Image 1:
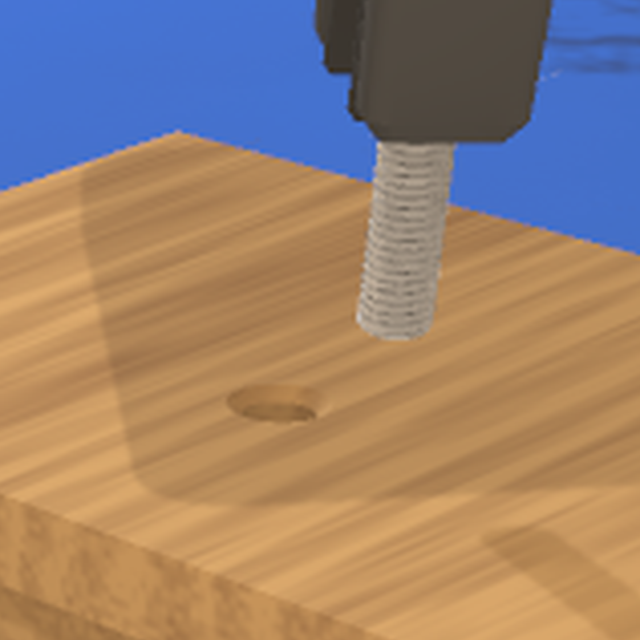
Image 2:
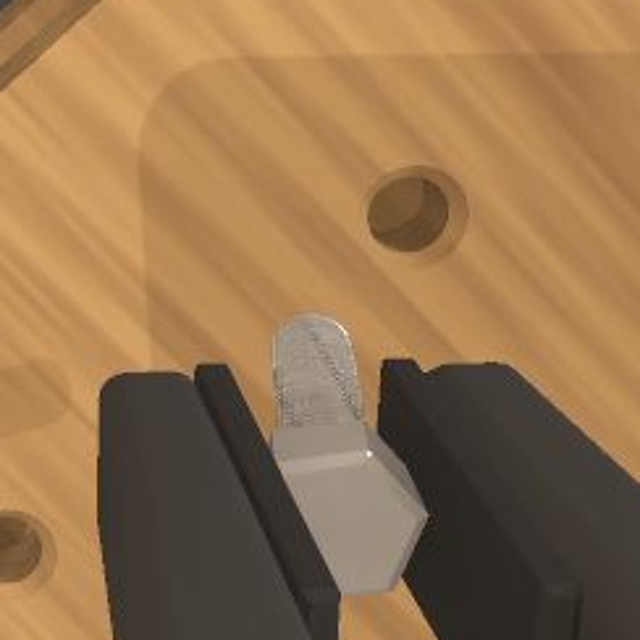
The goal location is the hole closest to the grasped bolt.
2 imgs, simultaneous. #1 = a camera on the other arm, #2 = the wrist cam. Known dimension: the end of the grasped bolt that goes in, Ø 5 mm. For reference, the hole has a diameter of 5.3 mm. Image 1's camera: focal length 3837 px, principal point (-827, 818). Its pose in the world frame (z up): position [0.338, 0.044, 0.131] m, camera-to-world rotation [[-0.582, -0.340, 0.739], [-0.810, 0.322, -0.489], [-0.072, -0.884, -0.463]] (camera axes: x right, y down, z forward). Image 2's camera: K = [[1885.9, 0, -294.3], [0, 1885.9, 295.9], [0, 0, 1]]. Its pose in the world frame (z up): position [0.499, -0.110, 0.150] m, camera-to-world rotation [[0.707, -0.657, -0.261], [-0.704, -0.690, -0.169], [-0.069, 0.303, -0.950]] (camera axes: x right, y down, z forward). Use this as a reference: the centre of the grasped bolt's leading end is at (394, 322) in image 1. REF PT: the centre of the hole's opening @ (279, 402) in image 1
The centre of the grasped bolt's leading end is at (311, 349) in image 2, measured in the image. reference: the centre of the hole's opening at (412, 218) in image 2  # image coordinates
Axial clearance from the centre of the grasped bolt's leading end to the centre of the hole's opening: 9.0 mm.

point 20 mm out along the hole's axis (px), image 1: (297, 128)
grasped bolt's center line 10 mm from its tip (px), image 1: (410, 191)
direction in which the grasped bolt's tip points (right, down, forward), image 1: [0.09, 0.78, 0.62]
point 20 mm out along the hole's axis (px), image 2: (514, 312)
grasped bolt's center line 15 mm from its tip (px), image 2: (322, 437)
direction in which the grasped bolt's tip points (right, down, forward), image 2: [0.25, -0.30, 0.92]
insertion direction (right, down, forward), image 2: [0.07, -0.30, 0.95]
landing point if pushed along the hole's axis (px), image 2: (280, 305)
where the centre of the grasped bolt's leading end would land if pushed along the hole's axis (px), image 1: (384, 446)

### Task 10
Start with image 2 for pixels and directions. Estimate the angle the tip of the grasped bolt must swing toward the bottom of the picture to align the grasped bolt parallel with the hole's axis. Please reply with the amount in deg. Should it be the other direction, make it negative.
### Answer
+1

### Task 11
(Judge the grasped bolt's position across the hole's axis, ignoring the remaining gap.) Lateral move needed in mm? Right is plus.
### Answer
8.1 mm

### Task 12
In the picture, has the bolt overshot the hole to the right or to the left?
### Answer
It has overshot to the left.

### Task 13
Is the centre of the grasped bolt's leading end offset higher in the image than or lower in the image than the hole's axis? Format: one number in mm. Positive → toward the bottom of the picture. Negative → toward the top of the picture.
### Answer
+6.3

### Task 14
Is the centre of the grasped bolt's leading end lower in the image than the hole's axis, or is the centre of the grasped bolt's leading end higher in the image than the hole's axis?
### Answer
lower

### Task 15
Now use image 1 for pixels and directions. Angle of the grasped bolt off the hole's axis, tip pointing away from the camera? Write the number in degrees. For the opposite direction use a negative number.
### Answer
+11

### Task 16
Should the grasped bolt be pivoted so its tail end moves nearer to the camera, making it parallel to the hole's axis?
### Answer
no
